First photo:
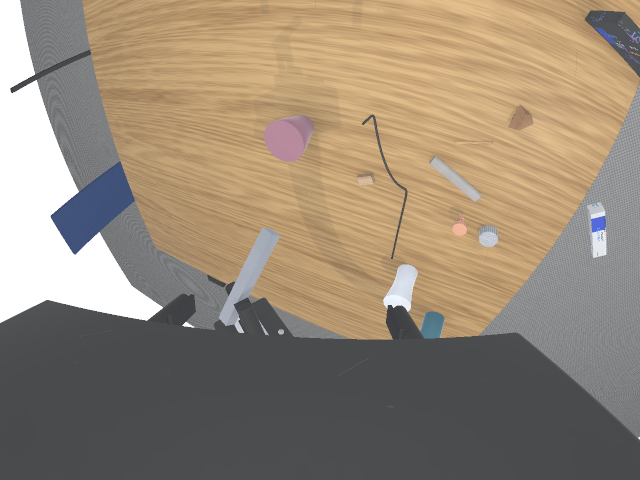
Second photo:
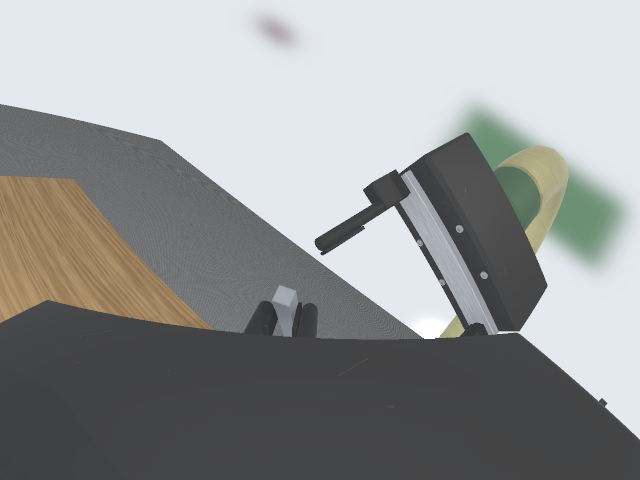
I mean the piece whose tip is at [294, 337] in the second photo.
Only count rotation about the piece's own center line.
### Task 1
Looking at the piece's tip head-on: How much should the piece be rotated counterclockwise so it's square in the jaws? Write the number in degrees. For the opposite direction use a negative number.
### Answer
-18
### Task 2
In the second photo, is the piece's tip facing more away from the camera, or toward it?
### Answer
Away
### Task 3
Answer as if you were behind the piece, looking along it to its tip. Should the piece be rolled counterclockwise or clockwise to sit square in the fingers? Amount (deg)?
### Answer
Counterclockwise, 18°
